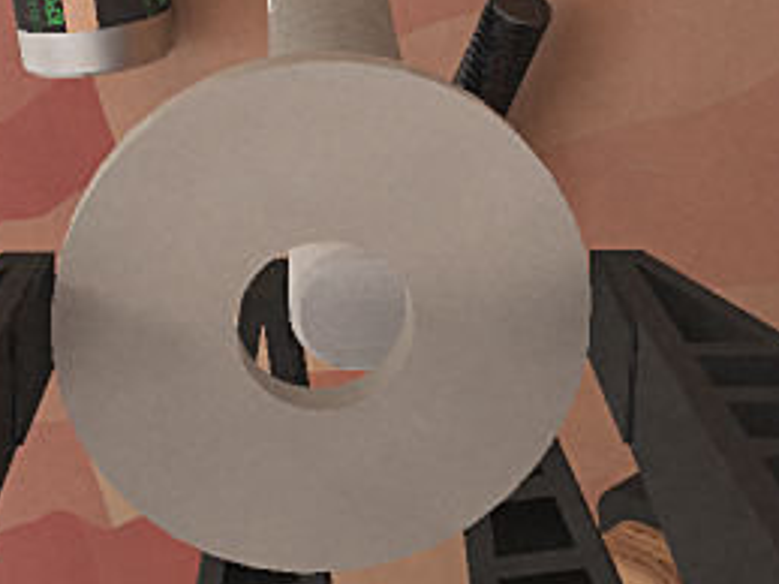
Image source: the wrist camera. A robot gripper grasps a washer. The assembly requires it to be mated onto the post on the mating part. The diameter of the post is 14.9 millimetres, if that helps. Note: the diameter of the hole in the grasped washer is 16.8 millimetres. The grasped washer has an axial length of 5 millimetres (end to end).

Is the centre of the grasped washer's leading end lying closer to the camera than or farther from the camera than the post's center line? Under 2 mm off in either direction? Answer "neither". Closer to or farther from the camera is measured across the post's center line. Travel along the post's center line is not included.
closer
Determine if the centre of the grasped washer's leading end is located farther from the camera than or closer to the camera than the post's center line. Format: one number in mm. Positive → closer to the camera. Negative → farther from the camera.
4.3
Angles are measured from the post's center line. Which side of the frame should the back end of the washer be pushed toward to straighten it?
Left
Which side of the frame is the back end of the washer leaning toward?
Right
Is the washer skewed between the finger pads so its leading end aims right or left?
left
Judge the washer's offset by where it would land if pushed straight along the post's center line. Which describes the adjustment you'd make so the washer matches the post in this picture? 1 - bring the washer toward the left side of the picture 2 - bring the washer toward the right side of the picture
2
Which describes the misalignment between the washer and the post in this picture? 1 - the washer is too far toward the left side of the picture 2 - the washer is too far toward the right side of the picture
1
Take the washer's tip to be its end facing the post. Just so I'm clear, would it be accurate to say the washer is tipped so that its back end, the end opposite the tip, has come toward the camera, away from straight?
Yes
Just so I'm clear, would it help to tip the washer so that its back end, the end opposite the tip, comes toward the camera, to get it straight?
No
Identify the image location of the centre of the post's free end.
(363, 314)
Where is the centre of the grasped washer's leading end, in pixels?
(320, 307)
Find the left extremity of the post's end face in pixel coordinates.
(300, 319)
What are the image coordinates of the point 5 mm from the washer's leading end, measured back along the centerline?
(325, 326)
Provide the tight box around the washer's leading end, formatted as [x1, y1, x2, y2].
[55, 50, 577, 546]
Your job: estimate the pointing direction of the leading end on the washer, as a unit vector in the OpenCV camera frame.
[-0.08, -0.21, 0.97]
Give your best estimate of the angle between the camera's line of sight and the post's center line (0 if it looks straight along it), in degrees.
32°
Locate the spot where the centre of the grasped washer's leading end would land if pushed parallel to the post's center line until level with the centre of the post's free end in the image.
(318, 280)
